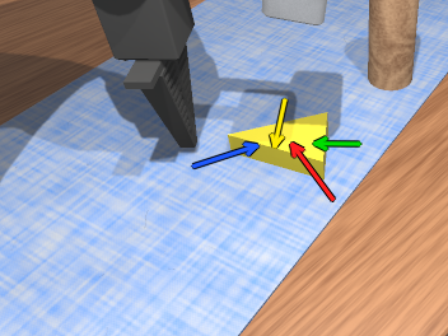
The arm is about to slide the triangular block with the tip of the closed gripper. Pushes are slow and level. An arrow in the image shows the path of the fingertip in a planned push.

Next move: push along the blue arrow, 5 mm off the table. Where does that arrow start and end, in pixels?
From (193, 166) to (256, 145)

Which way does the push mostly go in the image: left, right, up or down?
right

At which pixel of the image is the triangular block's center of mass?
(293, 144)

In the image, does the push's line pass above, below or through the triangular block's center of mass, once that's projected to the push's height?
Above it

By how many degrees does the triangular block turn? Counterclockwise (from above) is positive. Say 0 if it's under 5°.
-24
